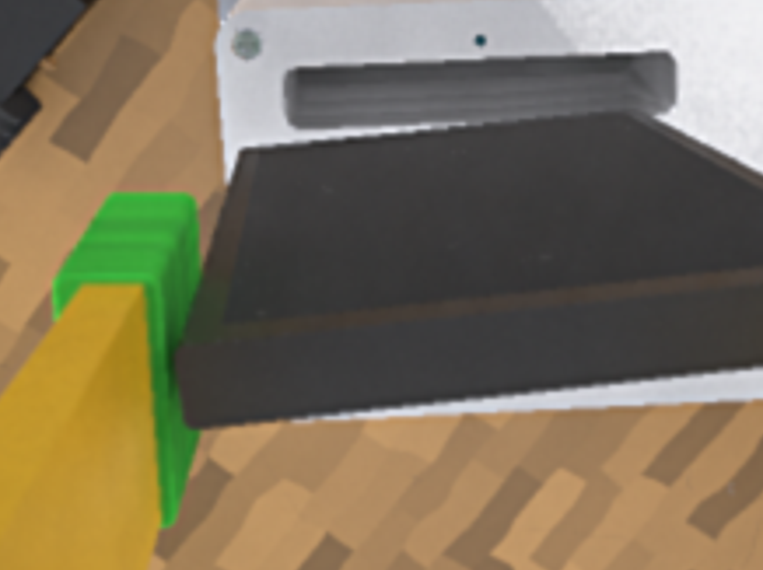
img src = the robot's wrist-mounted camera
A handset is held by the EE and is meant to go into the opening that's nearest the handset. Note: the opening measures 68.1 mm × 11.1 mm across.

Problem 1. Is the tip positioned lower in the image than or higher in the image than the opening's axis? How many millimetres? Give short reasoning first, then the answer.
Tip at x=442, y=150, opening at x=481, y=91
Gap along the axis ≈ 21.9 mm
Pushed straight in, it lands at x=435, y=122
Its miss has a component of 30.6 px down in the image
Scale that way ≈ 5.69 px/mm
Offset = 30.6 / 5.69 = 5.4 mm
Answer: 5.4 mm lower

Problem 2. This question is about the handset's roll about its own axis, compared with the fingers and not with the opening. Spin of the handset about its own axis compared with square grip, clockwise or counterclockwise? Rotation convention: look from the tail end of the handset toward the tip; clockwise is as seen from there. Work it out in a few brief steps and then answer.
Across its tip, its midline runs from x=240, y=171 to x=642, y=130
Square in the fingers, that would run from x=238, y=152 to x=642, y=148
So it's rolled about 5° counterclockwise
Answer: counterclockwise

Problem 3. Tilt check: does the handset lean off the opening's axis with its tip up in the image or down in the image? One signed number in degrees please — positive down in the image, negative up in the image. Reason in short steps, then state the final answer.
Tip at x=442, y=150
50 mm back along its center line: x=481, y=211
If it were straight, that would be at x=464, y=241
The difference has a component of 29.8 px up in the image
At about 7.75 px/mm, that's 29.8 / 7.75 = 3.8 mm
Its tail end leans asin(3.8 / 50) = 4° that way, so its tip points down in the image
Answer: +4

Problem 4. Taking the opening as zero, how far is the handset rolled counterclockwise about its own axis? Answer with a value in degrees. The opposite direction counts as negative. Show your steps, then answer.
Across its tip, its midline runs from x=240, y=171 to x=642, y=130
Matched to the opening, that would run from x=239, y=161 to x=642, y=139
So it's rolled about 3° counterclockwise
Answer: +3

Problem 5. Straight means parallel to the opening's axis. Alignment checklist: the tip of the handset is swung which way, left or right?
left

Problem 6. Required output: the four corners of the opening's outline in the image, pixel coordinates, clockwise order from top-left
x=282, y=67, x=678, y=50, x=677, y=114, x=286, y=131

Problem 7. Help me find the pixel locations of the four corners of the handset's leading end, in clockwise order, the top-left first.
x=237, y=148, x=641, y=107, x=643, y=153, x=242, y=194

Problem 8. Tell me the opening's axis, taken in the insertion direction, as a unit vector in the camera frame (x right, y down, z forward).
[-0.03, -0.31, 0.95]

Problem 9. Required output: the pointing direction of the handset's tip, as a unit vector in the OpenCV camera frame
[-0.07, -0.23, 0.97]
